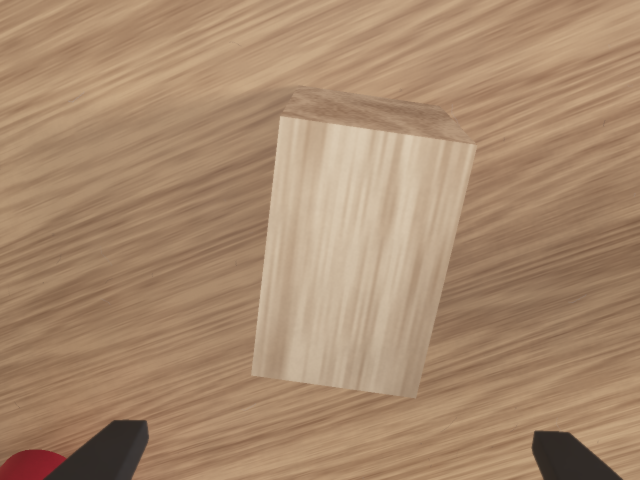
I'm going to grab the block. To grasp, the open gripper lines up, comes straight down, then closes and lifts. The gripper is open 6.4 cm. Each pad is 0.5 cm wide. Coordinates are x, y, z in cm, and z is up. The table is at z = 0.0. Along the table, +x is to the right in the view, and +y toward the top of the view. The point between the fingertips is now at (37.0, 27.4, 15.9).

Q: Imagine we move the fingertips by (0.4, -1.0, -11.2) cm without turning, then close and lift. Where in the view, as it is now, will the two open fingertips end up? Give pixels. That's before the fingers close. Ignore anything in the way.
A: (262, 238) and (445, 241)

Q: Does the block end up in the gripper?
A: Yes.

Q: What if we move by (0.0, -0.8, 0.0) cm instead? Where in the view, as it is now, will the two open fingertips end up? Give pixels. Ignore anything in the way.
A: (152, 465) and (526, 476)
